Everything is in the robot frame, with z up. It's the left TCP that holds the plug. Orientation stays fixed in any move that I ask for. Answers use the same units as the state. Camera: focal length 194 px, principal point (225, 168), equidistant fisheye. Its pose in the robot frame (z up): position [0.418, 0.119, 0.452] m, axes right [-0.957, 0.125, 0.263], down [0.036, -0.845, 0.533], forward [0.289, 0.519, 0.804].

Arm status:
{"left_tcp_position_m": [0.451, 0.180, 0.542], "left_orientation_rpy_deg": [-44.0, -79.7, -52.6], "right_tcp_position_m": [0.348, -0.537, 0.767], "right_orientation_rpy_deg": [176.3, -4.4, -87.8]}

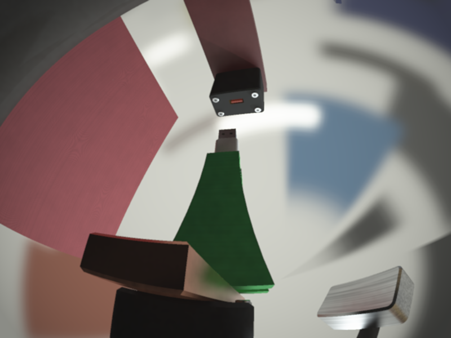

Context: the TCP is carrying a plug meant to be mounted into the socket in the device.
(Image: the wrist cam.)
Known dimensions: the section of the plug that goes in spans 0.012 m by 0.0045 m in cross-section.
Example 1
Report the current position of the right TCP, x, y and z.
[0.348, -0.537, 0.767]
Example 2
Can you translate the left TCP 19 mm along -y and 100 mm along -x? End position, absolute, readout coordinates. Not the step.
[0.351, 0.161, 0.542]
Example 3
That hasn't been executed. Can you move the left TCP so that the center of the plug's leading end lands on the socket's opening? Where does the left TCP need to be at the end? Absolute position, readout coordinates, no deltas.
[0.449, 0.218, 0.546]
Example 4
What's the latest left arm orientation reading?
[-44.0, -79.7, -52.6]
